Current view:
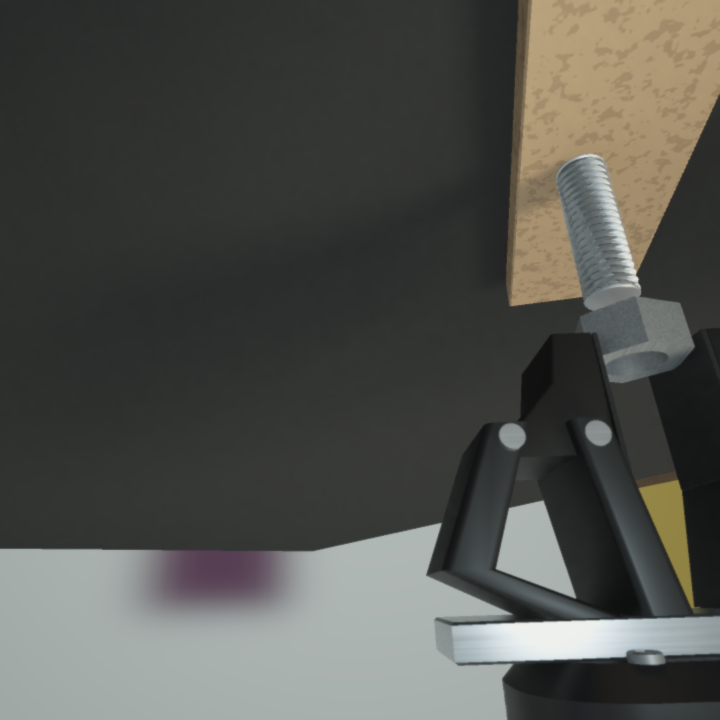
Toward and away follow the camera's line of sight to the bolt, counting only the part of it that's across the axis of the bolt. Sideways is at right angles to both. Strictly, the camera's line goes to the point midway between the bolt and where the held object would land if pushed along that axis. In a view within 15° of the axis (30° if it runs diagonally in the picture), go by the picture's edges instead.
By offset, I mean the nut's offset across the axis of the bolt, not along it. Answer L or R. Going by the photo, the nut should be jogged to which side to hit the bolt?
L
